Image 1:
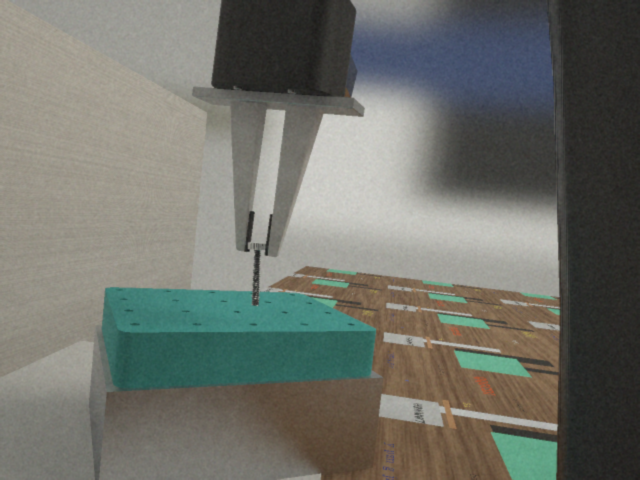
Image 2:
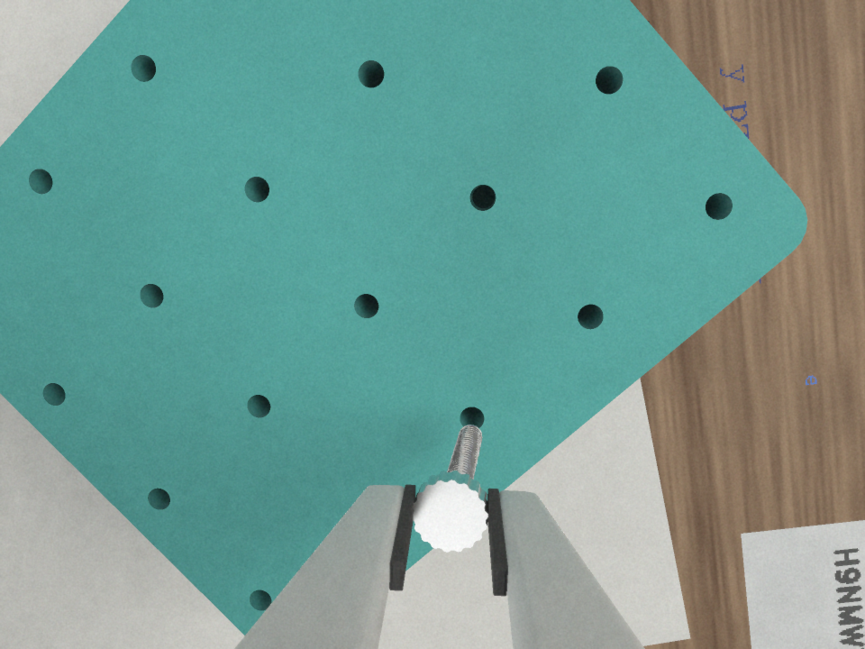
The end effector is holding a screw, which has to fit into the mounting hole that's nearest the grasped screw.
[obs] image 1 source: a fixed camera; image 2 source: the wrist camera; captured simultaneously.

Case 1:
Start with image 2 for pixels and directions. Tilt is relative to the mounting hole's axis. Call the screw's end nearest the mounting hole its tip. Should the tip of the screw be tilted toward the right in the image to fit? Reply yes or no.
no
